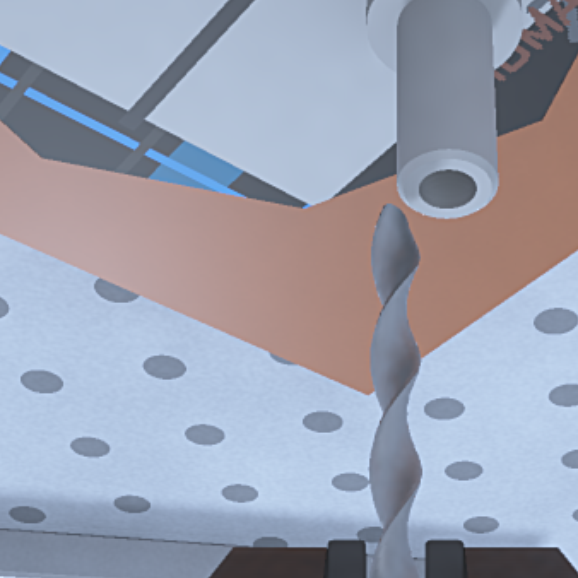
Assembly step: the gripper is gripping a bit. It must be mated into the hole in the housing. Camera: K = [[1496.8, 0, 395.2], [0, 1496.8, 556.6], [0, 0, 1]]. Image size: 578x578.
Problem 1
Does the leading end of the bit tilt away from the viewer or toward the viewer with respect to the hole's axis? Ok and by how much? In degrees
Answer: 0°
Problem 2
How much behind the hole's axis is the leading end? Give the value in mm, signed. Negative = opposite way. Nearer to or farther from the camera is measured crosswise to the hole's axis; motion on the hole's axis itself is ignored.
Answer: +1.4
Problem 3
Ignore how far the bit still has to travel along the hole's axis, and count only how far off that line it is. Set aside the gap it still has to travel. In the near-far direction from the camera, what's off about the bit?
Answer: It's too far from the camera.
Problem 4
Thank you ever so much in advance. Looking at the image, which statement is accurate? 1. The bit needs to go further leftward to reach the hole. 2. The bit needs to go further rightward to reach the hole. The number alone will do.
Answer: 2
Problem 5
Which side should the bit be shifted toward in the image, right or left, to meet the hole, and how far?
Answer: Right, 3.2 mm
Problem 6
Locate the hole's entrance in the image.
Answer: (447, 189)
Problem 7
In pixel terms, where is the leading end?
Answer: (395, 219)
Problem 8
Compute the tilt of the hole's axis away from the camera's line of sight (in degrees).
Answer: 49°
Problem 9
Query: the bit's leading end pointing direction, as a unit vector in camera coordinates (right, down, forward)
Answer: [0.00, -0.89, 0.46]
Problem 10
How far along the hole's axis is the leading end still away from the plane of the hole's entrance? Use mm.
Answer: 1.1 mm
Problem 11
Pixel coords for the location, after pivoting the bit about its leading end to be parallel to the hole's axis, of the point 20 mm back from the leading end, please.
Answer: (395, 502)
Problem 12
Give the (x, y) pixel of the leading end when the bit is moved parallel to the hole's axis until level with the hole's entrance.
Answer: (395, 205)
